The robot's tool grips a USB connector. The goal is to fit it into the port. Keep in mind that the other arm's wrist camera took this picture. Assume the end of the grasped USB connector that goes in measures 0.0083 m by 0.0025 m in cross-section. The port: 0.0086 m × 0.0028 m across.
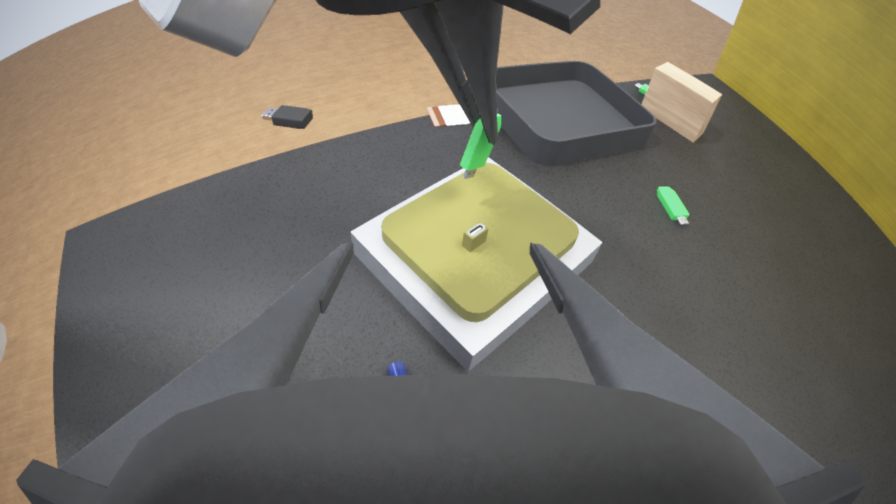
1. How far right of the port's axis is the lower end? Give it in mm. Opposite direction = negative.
-8.7

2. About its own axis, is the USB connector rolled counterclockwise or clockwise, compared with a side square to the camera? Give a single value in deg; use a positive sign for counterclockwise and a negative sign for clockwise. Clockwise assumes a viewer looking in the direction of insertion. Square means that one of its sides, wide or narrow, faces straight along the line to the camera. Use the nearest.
-32

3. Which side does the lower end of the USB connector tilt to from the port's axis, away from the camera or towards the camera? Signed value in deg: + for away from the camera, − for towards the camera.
-13

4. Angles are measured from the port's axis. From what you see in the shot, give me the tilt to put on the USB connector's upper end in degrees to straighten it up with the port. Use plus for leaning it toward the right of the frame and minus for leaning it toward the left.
-11°

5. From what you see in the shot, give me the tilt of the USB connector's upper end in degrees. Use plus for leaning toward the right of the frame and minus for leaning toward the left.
11°

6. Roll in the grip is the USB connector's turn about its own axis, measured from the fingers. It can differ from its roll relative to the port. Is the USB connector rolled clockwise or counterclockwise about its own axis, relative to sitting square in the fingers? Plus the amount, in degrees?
0°

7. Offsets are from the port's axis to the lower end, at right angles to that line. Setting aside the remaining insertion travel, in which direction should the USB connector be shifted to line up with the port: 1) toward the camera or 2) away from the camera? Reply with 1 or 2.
1

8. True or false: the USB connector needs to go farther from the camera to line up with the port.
False
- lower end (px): (468, 177)
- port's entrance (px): (476, 229)
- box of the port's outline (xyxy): [469, 225, 483, 234]
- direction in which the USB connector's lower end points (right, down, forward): [-0.29, 0.73, 0.62]
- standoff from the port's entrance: 8.9 mm
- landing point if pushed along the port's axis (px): (466, 189)
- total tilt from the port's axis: 17°
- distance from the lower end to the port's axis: 30.2 mm
